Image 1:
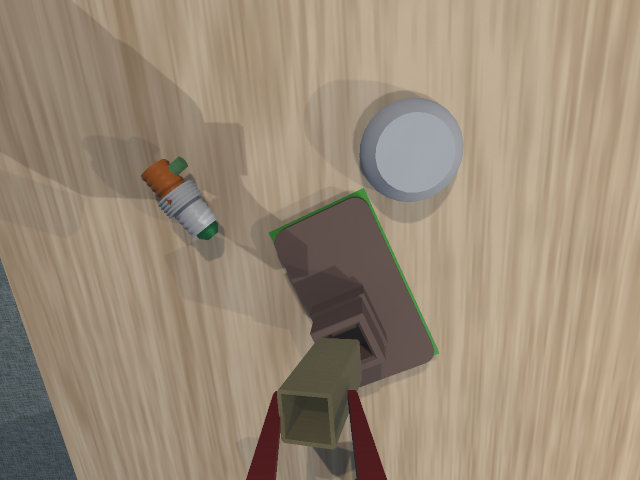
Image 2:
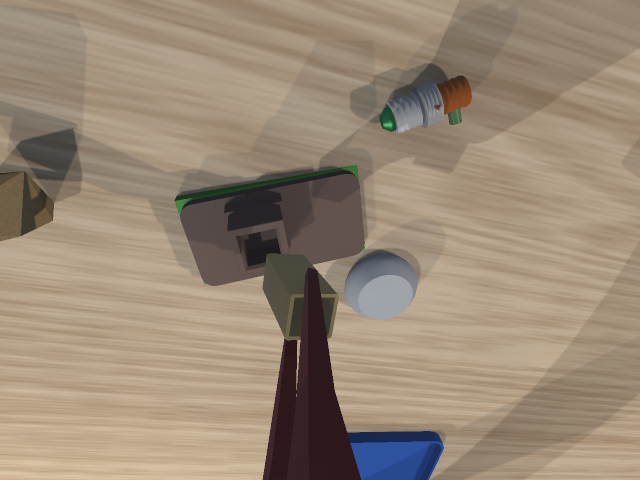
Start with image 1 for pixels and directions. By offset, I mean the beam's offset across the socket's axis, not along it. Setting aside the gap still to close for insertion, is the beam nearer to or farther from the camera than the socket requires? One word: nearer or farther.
nearer

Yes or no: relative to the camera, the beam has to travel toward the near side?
No

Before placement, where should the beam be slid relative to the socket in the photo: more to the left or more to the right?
It should be slid more to the right.

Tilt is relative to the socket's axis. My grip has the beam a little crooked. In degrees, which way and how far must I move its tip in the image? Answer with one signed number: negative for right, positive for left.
12.1°

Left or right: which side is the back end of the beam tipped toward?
Left

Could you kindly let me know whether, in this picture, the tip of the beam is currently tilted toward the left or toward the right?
The tip is tilted toward the right.

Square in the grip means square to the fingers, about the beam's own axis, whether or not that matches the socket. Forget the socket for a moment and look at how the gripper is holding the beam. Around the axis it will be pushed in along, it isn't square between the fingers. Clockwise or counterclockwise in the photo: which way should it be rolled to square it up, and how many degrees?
clockwise, 4.2 degrees

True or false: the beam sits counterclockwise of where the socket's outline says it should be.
False.

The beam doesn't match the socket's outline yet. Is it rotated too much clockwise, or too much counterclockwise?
It's rotated too much clockwise.

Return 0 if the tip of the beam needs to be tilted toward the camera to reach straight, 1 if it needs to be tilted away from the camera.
0

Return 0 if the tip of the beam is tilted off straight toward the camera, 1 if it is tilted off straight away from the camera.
1
